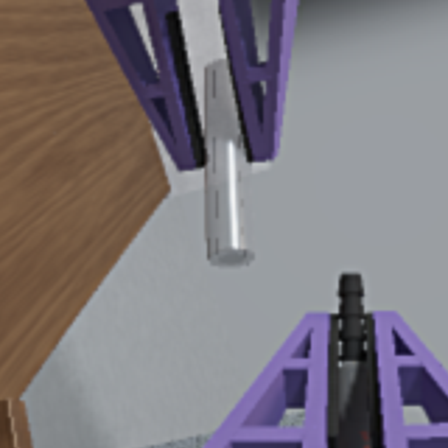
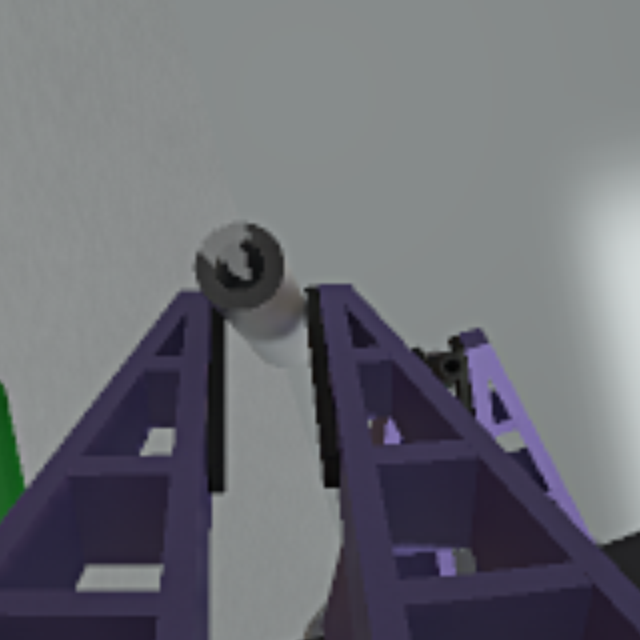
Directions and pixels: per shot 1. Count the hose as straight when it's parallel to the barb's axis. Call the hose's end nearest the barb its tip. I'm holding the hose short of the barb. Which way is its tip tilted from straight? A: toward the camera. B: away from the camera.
A
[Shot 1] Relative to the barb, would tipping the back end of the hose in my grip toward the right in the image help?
Yes
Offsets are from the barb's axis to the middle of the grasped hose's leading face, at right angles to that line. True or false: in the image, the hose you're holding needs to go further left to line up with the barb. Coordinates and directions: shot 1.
False
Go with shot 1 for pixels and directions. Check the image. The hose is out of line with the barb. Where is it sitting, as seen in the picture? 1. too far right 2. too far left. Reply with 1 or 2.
2
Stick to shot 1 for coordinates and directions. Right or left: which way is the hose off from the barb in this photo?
It's off to the left.
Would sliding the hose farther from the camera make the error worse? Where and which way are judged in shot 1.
Yes
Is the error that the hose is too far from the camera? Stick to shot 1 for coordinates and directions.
Yes
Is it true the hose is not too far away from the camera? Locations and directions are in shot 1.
No
